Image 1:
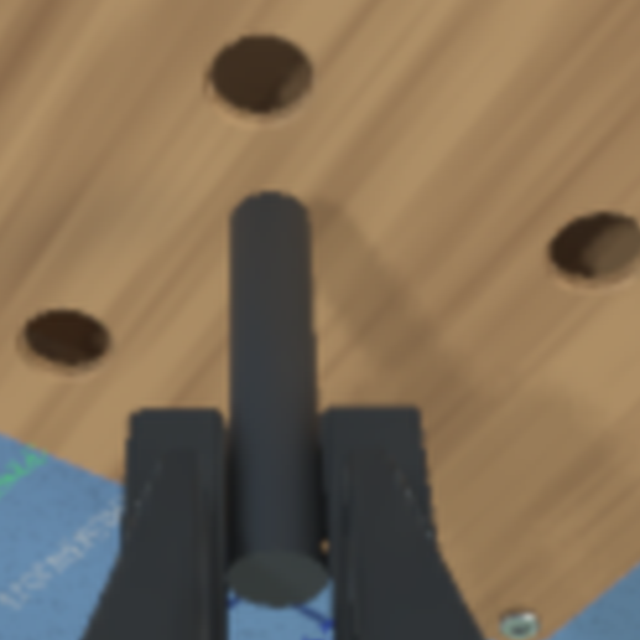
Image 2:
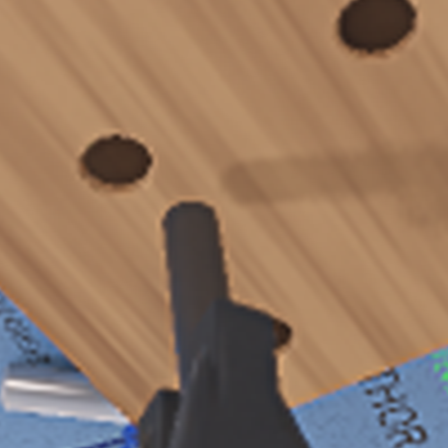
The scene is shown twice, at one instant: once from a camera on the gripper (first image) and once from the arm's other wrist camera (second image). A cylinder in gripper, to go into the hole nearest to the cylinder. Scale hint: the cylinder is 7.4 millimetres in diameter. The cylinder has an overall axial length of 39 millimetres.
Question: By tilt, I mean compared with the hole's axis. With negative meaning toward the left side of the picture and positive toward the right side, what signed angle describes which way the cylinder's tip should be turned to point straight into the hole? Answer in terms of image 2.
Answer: +5°

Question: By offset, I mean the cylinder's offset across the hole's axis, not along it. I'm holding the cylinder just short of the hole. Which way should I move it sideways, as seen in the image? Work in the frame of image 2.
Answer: Left.

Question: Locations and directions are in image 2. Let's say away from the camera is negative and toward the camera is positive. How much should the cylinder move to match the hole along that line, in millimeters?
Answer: +3 mm
